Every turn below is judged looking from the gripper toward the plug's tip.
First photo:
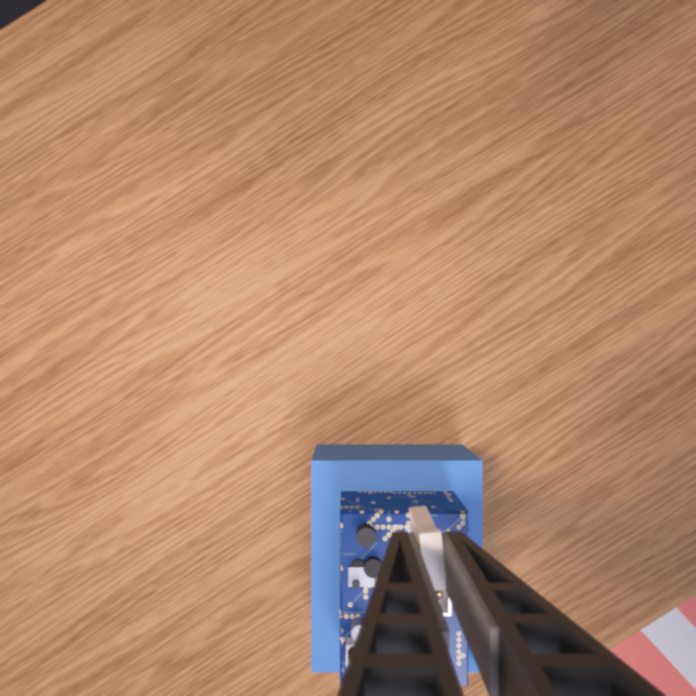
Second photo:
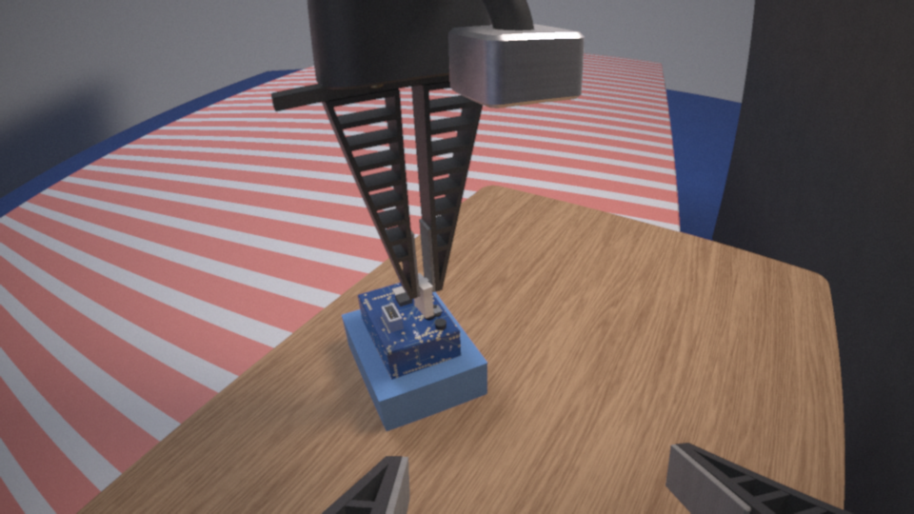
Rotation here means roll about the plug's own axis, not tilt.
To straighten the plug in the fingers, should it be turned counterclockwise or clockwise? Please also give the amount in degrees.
clockwise, 6°
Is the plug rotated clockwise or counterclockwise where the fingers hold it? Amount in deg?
counterclockwise, 6°
